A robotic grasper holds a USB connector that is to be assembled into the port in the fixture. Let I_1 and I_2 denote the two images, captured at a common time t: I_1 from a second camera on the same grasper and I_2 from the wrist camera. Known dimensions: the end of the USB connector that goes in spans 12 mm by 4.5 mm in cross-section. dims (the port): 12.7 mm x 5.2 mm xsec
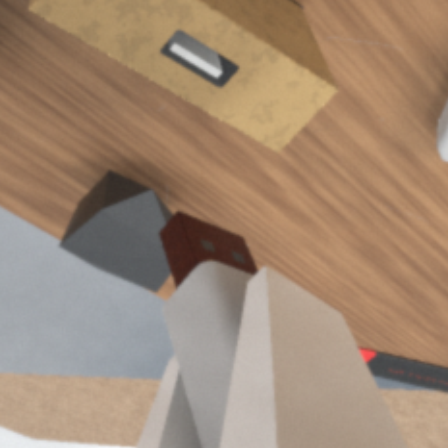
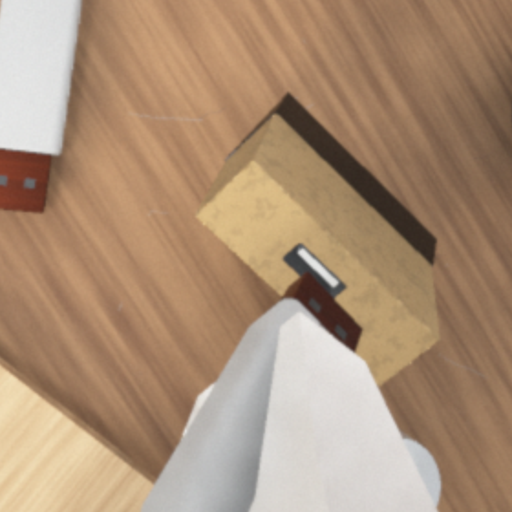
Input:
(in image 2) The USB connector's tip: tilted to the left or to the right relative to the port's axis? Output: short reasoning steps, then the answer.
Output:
Tip at [325, 307]
30 mm back along its center line: [267, 439]
If it were straight, that would be at [305, 447]
The difference has a component of 39.0 px to the left
At about 8.97 px/mm, that's 39.0 / 8.97 = 4.3 mm
Its rear end leans asin(4.3 / 30) = 8° that way, so its tip points to the right
Final answer: Right

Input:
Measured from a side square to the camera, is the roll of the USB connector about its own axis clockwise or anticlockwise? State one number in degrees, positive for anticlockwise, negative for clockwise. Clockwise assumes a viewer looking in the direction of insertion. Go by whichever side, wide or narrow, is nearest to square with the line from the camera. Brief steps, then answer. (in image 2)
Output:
Across its tip, its midline runs from [297, 278] to [353, 336]
Square to the camera, that would run from [288, 290] to [362, 325]
So it's rolled about 24° clockwise
Final answer: -24

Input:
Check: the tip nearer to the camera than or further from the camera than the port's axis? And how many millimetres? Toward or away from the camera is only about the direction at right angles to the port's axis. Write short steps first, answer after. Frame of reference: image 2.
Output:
Image 2: tip at [325, 307], port at [314, 272]
Image 1: tip at [201, 234], port at [200, 59]
Let g be the gap along the axis, d the offset away from image 2's camera, and s the offset to the right in image 2
s ≈ 2.7 mm
In image 2 it looks 4.7 mm out along the axis: 0.47 g + 0.88 d - 0.02 s = 4.7
In image 1 it looks 23.5 mm out along the axis: 0.53 g - 0.83 d - 0.16 s = 23.5
Solving: g = 29.2 mm, d = -10.2 mm
Final answer: 10.2 mm nearer

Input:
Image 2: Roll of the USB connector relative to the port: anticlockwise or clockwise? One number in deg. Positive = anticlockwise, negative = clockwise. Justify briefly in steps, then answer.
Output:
Across its tip, its midline runs from [297, 278] to [353, 336]
Matched to the port, that would run from [297, 278] to [353, 336]
So it's rolled about 0°
Final answer: 0
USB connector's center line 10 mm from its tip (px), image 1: [221, 287]
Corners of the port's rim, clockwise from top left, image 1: [178, 28], [241, 67], [221, 89], [158, 51]
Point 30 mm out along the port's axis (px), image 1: [225, 178]
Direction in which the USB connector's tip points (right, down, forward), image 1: [-0.33, -0.51, 0.79]
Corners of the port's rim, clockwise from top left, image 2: [280, 258], [300, 241], [348, 286], [328, 303]
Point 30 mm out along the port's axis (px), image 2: [297, 367]
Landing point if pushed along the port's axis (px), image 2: [337, 225]
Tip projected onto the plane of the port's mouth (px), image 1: [182, 113]

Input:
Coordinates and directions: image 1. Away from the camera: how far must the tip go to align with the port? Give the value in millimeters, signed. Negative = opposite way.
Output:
-9.7

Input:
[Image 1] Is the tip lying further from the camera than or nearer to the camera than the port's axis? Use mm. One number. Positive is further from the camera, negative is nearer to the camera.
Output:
+9.7
